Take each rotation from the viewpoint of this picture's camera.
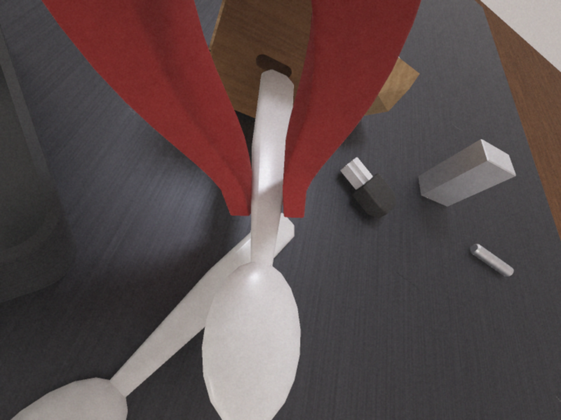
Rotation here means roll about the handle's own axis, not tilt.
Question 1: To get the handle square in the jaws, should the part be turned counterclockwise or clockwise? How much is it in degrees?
Counterclockwise, 26°
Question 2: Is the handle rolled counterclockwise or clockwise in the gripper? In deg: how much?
Clockwise, 26°
